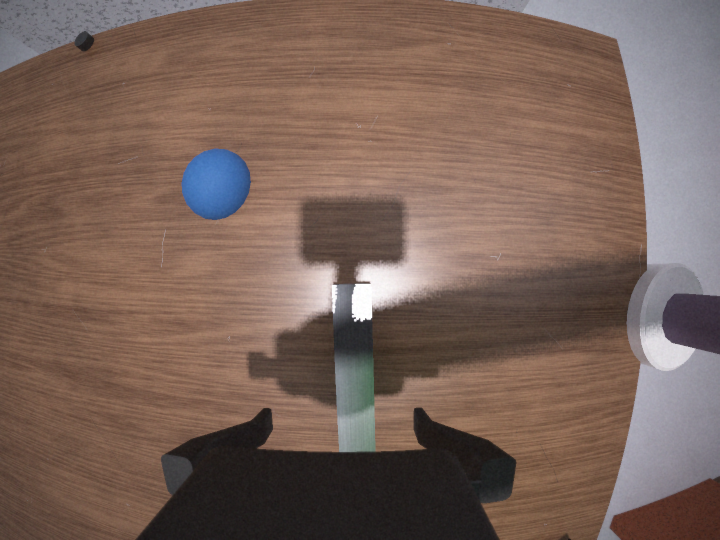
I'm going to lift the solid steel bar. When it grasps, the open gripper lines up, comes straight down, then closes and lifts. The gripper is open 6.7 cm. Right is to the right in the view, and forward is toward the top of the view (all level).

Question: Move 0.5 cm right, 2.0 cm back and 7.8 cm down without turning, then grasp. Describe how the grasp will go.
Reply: It's held firmly, and lifts cleanly.

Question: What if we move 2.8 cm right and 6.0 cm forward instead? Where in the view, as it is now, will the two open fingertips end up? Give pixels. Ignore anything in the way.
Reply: (328, 294) and (476, 291)

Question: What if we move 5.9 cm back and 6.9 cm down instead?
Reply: (299, 458) and (396, 458)
